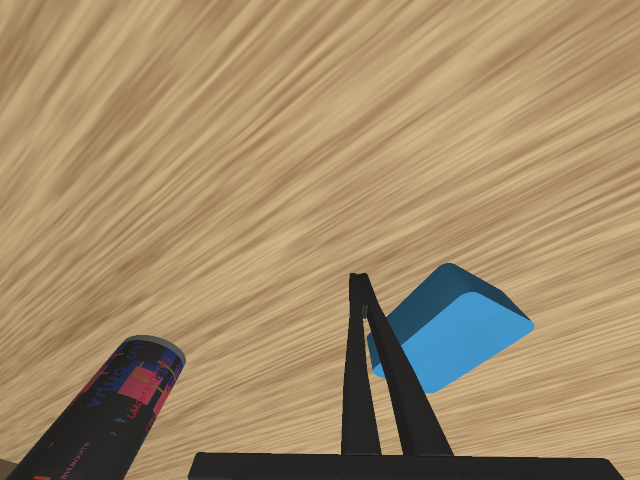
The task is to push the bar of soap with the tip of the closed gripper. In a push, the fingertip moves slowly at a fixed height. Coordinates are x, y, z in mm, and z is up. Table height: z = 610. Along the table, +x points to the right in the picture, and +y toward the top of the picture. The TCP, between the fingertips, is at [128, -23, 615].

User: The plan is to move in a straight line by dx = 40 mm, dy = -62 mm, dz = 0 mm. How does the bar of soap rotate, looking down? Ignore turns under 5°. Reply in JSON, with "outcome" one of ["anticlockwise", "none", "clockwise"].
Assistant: {"outcome": "anticlockwise"}
